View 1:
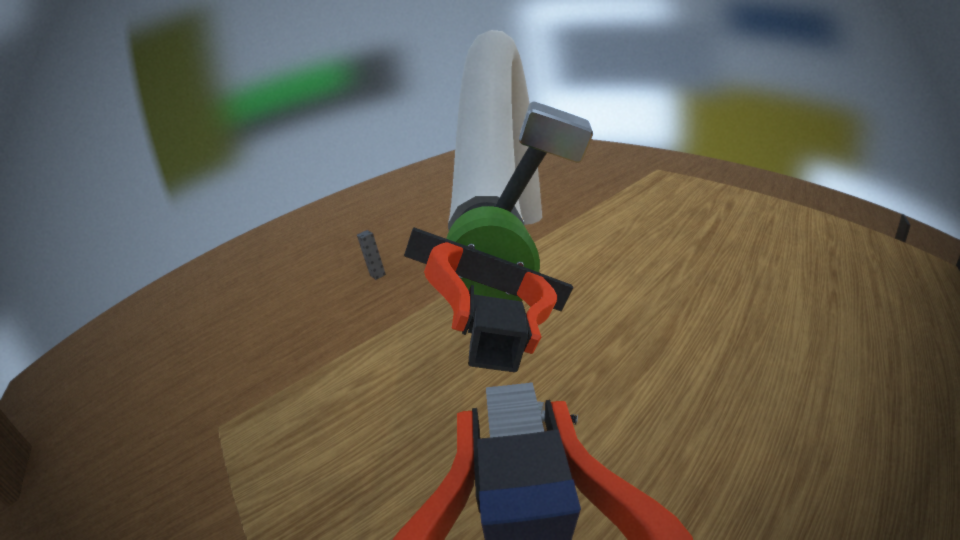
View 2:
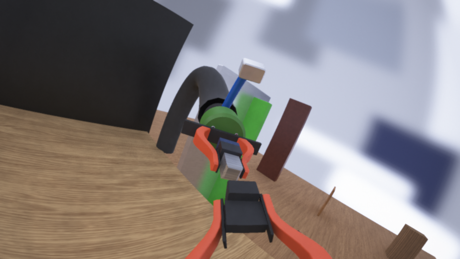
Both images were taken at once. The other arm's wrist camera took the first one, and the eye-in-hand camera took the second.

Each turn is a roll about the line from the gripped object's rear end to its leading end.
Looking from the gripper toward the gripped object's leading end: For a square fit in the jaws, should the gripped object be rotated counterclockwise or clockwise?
Counterclockwise
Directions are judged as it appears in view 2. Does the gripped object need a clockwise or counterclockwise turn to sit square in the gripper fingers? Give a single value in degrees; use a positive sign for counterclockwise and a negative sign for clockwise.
+12
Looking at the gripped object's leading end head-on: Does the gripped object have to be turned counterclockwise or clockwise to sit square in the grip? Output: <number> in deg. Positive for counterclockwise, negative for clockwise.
-12
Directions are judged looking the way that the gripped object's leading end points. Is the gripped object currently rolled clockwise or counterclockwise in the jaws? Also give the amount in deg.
Clockwise, 12°
